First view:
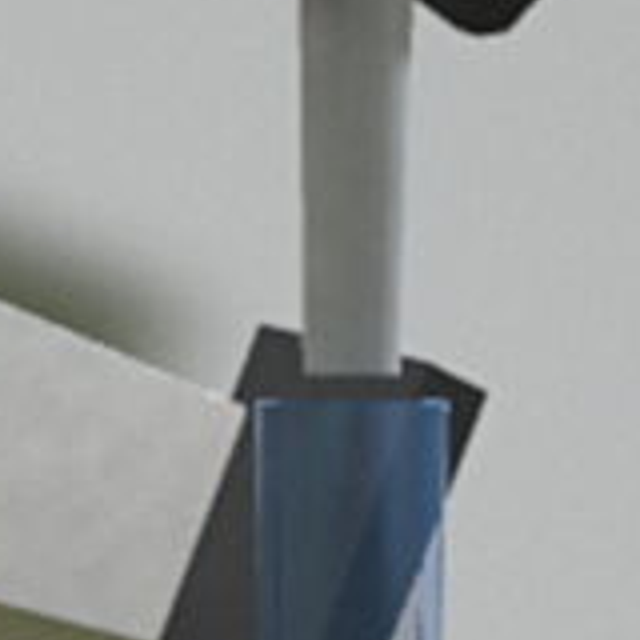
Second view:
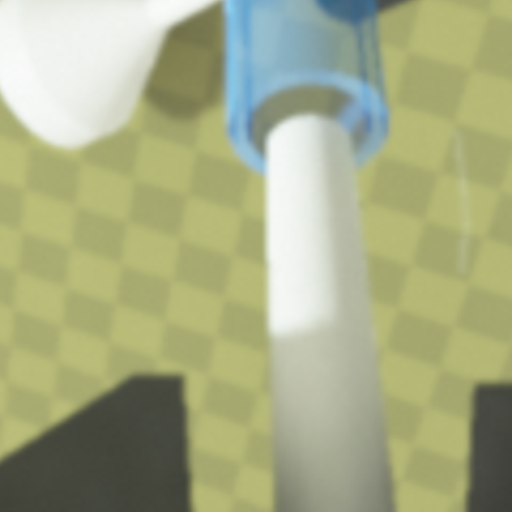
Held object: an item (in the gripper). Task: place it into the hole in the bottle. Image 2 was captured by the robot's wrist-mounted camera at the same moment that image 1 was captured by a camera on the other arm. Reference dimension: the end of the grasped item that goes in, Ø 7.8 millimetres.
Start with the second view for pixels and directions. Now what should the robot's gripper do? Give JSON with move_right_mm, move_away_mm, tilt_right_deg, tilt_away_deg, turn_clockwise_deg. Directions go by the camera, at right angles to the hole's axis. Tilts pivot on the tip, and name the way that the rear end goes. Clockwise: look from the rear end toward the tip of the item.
{"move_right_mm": 0.0, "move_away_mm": 0.0, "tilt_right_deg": 0, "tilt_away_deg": 0, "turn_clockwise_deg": 0}
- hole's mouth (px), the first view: [351, 401]
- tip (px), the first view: [351, 373]
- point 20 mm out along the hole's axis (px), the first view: [354, 85]
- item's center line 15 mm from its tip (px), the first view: [354, 137]
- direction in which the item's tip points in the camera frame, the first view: [0.00, 1.00, 0.10]
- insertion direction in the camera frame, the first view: [0.00, 1.00, 0.10]
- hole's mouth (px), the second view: [308, 128]
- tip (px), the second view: [309, 145]
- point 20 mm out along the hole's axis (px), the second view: [322, 339]
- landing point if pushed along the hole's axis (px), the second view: [308, 128]
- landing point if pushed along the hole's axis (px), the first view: [351, 401]
